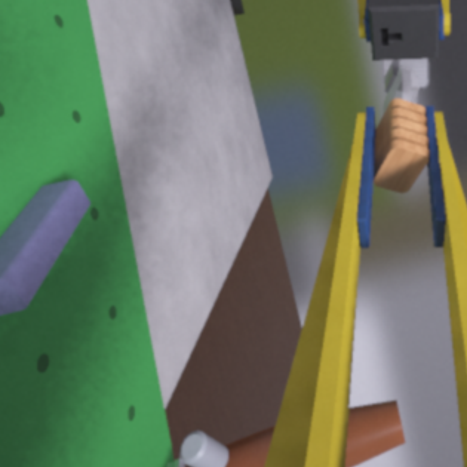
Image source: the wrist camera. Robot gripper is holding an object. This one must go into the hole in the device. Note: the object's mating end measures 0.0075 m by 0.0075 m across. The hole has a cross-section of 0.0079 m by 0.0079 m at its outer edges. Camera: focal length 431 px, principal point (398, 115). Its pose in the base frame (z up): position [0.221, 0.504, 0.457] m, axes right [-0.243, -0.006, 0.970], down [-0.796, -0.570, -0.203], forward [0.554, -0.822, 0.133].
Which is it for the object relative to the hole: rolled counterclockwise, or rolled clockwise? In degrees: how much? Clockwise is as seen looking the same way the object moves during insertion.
clockwise, 25.2°

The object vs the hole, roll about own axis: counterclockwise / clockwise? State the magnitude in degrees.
clockwise, 25.2°

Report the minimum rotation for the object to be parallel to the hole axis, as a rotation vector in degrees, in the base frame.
[0, 0, 0]

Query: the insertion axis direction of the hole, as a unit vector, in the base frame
[0.93, -0.27, 0.23]

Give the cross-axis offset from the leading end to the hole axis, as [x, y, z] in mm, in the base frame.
[0.7, 0.0, -2.8]

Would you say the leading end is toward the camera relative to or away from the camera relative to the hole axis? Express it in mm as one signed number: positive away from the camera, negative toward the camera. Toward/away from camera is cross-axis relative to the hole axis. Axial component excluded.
0

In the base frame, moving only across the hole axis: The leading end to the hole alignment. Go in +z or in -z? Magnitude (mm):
-z, 3 mm
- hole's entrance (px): (391, 37)
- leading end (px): (399, 70)
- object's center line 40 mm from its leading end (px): (400, 151)
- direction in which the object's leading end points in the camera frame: [-0.01, -0.63, 0.77]
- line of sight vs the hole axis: 29.1°
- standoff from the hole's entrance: 23 mm
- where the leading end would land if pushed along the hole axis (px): (398, 37)
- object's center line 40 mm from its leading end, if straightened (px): (400, 151)
